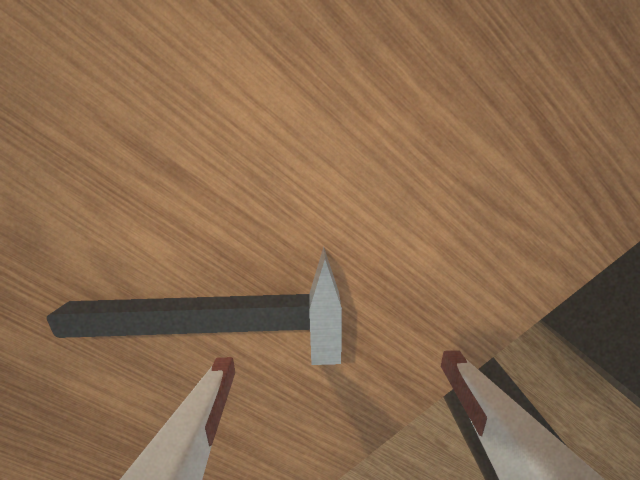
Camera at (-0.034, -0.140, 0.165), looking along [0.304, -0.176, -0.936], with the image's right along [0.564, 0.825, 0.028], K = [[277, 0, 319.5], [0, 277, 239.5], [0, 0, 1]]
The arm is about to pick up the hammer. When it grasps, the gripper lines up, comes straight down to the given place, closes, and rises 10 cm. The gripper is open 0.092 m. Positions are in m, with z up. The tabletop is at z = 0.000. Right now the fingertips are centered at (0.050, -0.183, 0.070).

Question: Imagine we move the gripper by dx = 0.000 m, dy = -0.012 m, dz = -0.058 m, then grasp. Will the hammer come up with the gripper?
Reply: No
